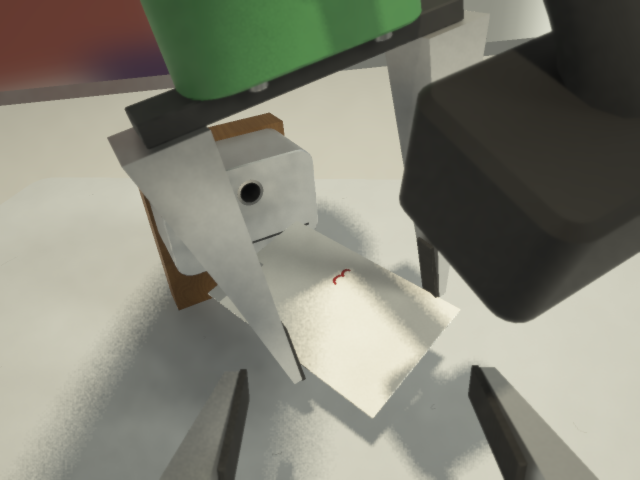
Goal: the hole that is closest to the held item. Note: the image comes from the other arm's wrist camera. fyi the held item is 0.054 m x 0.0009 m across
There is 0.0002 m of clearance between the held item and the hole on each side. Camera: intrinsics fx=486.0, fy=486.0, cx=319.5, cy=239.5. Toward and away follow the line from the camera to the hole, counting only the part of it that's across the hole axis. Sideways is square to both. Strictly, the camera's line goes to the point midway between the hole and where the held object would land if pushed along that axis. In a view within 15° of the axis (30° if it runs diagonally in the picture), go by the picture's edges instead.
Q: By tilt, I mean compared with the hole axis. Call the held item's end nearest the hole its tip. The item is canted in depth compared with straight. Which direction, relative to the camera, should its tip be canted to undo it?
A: Away from the camera

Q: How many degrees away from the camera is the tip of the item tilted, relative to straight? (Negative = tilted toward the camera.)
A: -14°

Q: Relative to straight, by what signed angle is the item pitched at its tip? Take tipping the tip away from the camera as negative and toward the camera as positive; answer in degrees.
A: +14°

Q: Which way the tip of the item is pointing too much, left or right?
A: It points too much to the left.

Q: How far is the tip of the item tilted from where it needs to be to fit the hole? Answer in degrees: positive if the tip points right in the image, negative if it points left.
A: -15°

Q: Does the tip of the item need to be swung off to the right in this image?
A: Yes.

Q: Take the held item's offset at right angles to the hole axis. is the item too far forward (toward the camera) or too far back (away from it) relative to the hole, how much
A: too far forward, 6.8 mm

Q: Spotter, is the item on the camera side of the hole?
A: Yes

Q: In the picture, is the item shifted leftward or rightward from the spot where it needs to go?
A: It's shifted leftward.

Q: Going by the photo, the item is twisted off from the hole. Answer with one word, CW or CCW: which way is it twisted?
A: CCW
